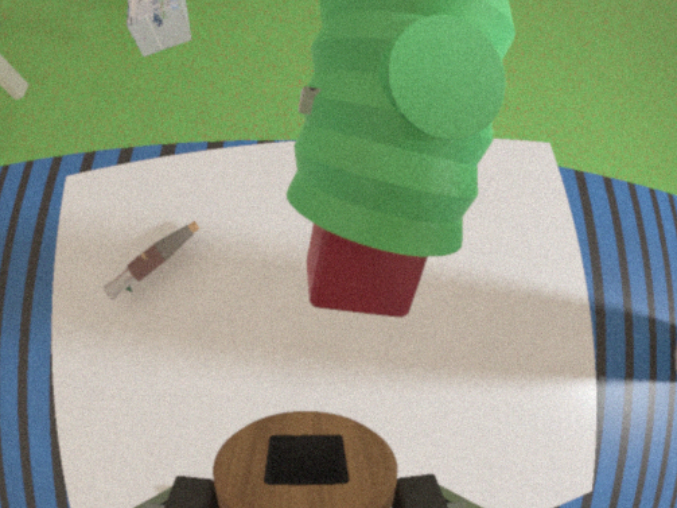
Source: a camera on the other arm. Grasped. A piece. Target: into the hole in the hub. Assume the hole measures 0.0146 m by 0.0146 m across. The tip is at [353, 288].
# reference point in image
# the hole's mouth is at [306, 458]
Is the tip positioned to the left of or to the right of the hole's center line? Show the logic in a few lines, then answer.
Tip at [353, 288], hole at [306, 458]
Gap along the axis ≈ 32.0 mm
Pushed straight in, it lands at [345, 456]
Its miss has a component of 38.9 px right
Scale that way ≈ 5.47 px/mm
Offset = 38.9 / 5.47 = 7.1 mm
Final answer: Right
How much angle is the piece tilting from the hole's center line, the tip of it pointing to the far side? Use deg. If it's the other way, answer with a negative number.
14
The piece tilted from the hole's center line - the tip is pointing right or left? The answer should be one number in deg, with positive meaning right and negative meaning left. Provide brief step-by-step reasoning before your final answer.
Tip at [353, 288]
30 mm back along its center line: [400, 82]
If it were straight, that would be at [353, 87]
The difference has a component of 40.4 px right
At about 7.24 px/mm, that's 40.4 / 7.24 = 5.6 mm
Its tail end leans asin(5.6 / 30) = 11° that way, so its tip points left
Final answer: -11
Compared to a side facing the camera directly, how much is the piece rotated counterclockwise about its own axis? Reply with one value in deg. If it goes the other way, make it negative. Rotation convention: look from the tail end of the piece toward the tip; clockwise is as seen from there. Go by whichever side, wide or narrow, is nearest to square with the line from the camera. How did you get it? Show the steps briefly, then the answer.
Across its tip, its midline runs from [309, 282] to [394, 293]
Square to the camera, that would run from [310, 277] to [396, 299]
So it's rolled about 15° counterclockwise
Final answer: 15
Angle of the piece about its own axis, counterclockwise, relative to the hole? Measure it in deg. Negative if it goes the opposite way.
2
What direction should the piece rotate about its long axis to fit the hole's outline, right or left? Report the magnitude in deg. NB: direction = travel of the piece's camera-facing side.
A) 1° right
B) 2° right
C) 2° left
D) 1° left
C
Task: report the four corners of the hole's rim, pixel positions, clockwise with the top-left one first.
[269, 434], [342, 434], [350, 484], [262, 484]
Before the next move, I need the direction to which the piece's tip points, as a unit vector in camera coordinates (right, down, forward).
[-0.17, 0.89, 0.43]
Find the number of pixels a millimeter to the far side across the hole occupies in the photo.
3.5
